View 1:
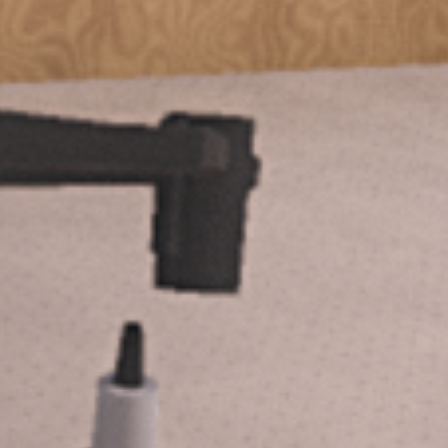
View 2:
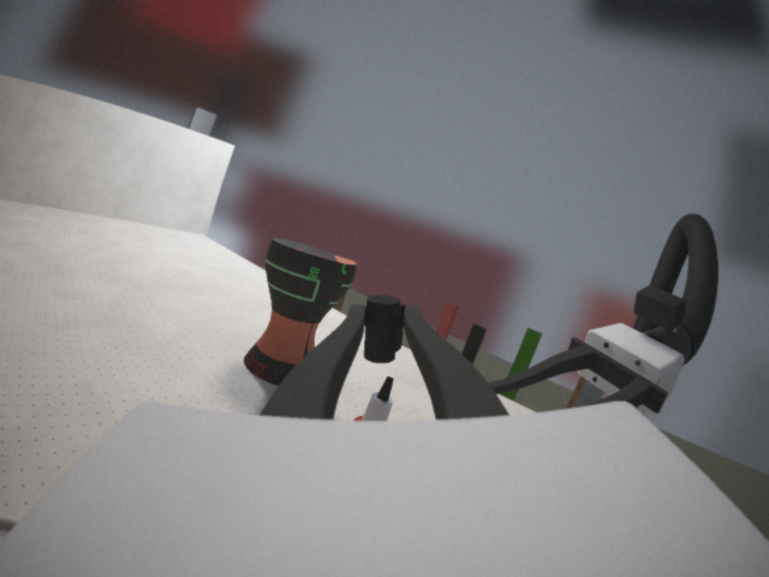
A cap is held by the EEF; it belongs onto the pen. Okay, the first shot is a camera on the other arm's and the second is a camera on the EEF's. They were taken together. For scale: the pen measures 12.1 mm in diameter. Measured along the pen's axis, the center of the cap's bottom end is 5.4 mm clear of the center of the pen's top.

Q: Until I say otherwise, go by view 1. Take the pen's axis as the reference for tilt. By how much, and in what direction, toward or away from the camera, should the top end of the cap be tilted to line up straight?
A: 15° toward the camera
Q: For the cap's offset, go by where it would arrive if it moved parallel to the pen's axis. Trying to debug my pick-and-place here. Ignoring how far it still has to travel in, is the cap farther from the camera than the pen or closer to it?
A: Farther
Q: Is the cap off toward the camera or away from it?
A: away
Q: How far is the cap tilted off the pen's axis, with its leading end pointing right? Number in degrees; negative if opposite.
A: 1
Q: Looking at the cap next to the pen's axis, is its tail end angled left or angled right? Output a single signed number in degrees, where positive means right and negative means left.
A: -1
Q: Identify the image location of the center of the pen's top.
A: [133, 324]
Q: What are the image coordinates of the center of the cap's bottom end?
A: [195, 291]
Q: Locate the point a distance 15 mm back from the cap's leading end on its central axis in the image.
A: [203, 201]
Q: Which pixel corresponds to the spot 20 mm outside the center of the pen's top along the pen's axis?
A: [142, 208]
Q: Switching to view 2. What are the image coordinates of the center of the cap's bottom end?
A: [379, 357]
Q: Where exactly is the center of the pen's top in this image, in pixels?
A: [390, 378]
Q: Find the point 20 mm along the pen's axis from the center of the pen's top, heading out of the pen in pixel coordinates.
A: [404, 338]
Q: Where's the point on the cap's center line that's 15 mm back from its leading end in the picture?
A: [381, 327]
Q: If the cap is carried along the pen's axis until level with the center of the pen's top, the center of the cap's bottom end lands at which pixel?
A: [375, 367]
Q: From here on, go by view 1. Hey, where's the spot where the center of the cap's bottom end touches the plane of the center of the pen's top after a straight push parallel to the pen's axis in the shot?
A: [192, 321]
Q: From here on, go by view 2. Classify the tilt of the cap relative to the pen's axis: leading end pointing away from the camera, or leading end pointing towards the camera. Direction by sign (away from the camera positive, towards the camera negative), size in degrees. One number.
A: 7
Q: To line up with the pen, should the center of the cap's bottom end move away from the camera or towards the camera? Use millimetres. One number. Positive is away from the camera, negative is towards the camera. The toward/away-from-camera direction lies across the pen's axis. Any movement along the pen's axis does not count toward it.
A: -7
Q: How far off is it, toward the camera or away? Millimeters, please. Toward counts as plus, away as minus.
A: -7 mm
